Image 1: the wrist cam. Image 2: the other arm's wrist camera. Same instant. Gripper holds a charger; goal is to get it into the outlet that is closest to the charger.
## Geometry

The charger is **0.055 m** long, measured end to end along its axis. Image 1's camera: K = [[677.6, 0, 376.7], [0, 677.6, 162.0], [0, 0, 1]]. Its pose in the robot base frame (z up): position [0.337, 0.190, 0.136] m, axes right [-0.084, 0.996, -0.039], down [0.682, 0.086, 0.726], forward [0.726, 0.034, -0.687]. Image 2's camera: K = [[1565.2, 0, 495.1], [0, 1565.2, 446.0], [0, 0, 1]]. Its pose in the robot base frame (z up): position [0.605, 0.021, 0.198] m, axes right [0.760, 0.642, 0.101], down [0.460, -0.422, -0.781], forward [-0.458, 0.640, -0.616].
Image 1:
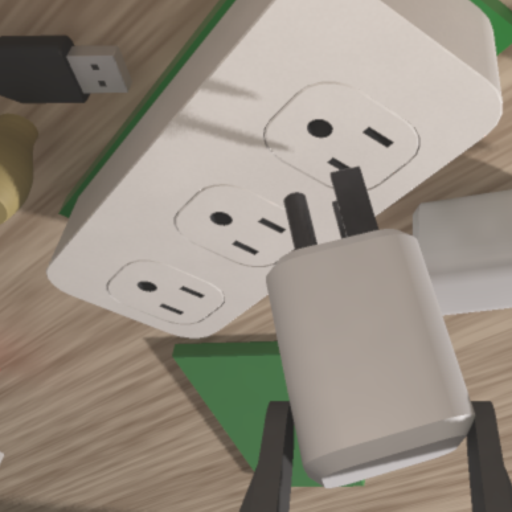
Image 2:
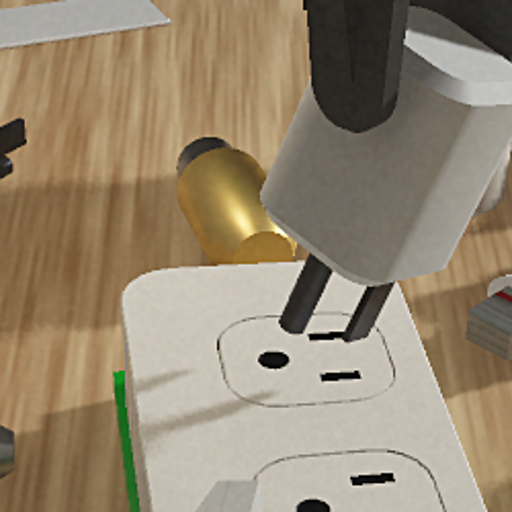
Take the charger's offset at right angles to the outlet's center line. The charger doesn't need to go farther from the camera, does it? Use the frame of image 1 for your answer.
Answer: No, it doesn't.
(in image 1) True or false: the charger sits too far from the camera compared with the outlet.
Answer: True
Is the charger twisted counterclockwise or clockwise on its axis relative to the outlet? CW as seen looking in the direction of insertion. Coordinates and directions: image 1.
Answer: Counterclockwise
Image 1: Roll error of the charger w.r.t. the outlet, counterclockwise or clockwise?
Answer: Counterclockwise
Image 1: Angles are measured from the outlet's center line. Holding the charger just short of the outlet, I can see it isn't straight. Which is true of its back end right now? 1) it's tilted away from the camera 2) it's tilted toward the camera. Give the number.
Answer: 1
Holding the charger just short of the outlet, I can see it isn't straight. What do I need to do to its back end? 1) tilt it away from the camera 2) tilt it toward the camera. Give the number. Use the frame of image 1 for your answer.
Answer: 2
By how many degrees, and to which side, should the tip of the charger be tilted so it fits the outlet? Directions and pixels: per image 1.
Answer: 19° to the right
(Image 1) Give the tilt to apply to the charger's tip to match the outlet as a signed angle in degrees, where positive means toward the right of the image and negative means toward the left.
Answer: +19°
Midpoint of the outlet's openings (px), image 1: (341, 141)
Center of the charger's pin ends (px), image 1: (321, 190)
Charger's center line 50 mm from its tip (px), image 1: (385, 433)
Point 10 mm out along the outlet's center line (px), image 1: (338, 175)
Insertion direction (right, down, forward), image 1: [0.04, -0.73, 0.69]
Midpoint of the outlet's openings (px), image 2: (306, 357)
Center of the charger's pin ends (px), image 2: (310, 323)
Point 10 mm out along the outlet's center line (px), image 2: (307, 311)
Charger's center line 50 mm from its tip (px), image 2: (431, 70)
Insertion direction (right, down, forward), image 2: [-0.10, 0.78, 0.62]
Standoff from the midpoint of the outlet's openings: 11.0 mm
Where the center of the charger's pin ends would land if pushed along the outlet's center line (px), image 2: (308, 374)
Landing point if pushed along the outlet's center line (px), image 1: (326, 153)
